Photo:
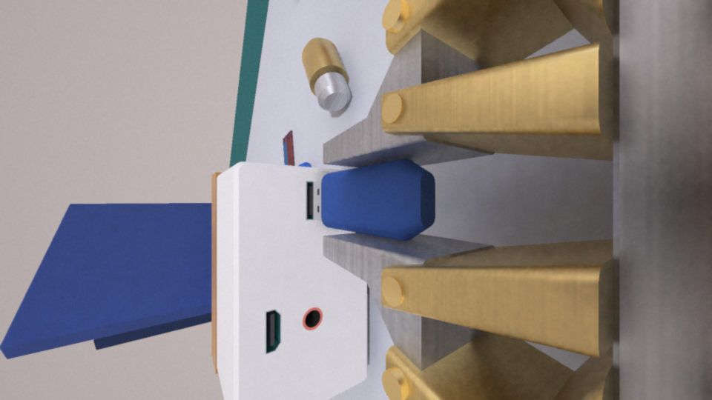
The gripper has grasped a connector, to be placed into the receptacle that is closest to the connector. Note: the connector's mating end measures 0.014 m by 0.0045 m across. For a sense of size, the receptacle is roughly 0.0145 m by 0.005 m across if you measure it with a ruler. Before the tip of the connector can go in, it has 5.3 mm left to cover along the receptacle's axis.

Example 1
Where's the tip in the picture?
(318, 200)

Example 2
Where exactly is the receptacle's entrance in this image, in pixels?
(312, 200)

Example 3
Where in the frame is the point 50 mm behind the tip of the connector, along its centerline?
(427, 199)

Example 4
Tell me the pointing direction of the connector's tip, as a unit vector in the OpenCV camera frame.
[-0.58, 0.01, 0.81]

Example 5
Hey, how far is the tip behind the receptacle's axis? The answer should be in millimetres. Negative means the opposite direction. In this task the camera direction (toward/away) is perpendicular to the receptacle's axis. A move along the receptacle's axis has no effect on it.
-0.2
